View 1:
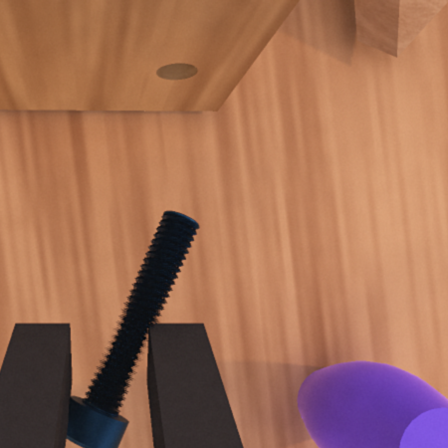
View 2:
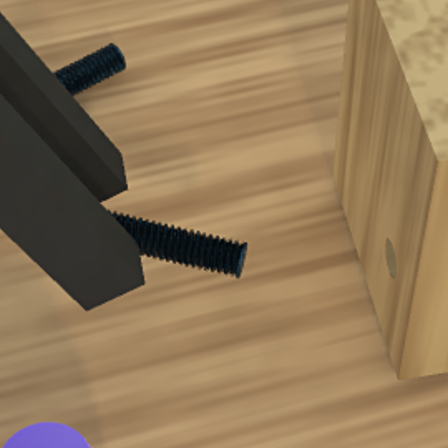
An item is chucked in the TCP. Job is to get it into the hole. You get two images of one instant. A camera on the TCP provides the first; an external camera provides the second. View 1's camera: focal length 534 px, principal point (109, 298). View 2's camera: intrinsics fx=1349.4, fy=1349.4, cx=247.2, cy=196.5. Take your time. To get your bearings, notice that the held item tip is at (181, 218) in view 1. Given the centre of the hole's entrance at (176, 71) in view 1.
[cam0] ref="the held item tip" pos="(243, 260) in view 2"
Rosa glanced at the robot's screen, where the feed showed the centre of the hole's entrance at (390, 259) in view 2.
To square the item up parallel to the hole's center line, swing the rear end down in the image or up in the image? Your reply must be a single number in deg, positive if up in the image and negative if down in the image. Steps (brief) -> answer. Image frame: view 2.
Tip at (243, 260)
20 mm back along its center line: (148, 238)
If it were straight, that would be at (145, 275)
The difference has a component of 36.6 px up in the image
At about 4.93 px/mm, that's 36.6 / 4.93 = 7.4 mm
Its rear end leans asin(7.4 / 20) = 22° that way, so its tip points down in the image
Final answer: -22
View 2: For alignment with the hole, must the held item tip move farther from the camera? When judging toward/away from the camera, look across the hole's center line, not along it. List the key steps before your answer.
View 2: tip at (243, 260), hole at (390, 259)
View 1: tip at (181, 218), hole at (176, 71)
Let g be the gap along the axis, d the offset away from view 2's camera, and s the offset downward in view 2
s ≈ -4.2 mm
In view 2 it looks 29.5 mm out along the axis: 0.97 g + 0.23 d = 29.5
In view 1 it looks 0.9 mm across the axis (right is positive): -0.72 d + 0.69 s = 0.9
Solving: g = 31.7 mm, d = -5.3 mm
Final answer: yes
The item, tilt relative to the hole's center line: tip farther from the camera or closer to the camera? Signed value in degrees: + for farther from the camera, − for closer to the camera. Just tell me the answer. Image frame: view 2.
-12
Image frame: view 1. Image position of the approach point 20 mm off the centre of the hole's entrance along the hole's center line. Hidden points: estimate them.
(177, 167)
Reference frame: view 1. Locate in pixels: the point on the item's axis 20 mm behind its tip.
(142, 311)
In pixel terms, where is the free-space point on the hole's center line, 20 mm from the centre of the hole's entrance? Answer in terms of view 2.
(298, 273)
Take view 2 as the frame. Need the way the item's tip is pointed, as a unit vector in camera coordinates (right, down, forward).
[0.97, 0.22, -0.08]
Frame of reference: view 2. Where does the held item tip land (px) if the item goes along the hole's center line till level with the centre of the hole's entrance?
(393, 238)
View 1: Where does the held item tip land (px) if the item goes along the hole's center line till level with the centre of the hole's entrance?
(181, 58)
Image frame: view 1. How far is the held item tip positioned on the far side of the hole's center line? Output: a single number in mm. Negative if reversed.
-6.7
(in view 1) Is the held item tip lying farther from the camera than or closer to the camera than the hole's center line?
closer
